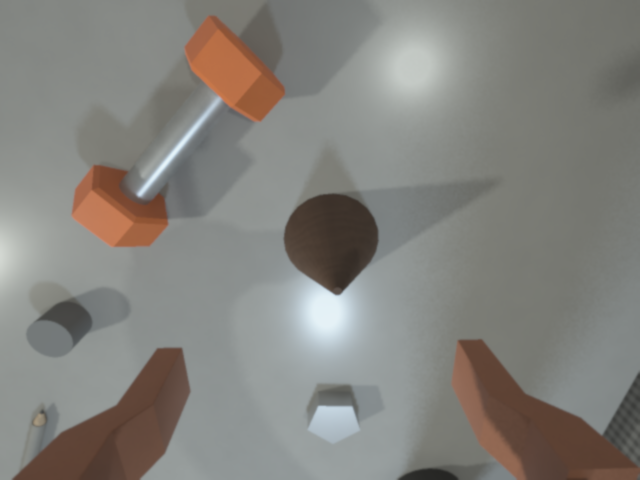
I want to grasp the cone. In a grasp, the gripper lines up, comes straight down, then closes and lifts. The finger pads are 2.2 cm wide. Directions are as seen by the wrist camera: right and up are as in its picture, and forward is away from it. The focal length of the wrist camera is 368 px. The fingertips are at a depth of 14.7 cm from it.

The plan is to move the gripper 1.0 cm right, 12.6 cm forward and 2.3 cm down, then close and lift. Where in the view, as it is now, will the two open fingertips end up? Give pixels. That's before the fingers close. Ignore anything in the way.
[261, 341] and [405, 337]

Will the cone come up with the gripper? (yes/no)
no
